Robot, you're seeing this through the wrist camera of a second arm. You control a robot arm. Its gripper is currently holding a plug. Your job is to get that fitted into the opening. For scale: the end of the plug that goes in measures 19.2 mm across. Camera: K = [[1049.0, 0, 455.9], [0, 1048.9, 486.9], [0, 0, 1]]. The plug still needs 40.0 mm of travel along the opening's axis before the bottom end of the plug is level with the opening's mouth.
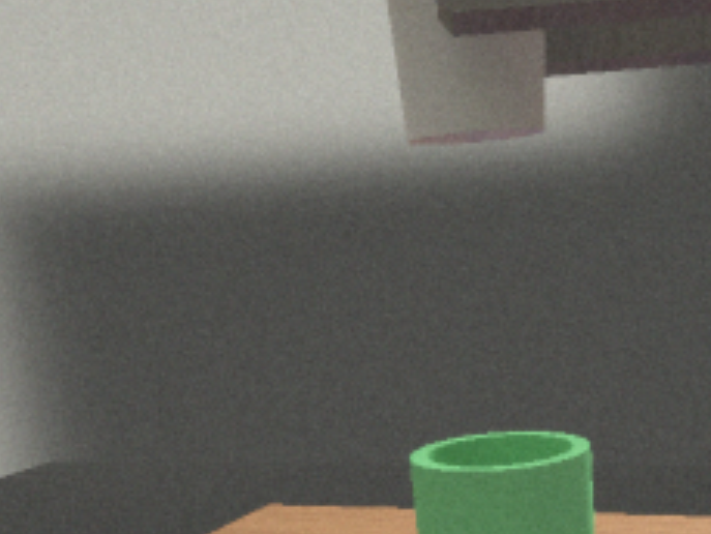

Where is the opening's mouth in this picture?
[499, 449]
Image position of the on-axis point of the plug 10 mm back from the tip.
[469, 51]
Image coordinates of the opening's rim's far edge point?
[498, 435]
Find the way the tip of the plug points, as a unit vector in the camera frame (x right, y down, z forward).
[0.08, 0.97, 0.24]
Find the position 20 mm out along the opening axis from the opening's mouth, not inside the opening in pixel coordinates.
[488, 298]
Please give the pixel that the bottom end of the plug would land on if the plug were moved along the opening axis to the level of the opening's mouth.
[499, 449]
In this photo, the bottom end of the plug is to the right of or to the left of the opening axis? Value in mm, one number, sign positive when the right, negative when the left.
0
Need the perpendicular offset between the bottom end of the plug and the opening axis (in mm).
0 mm
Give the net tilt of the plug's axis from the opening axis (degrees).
0 degrees
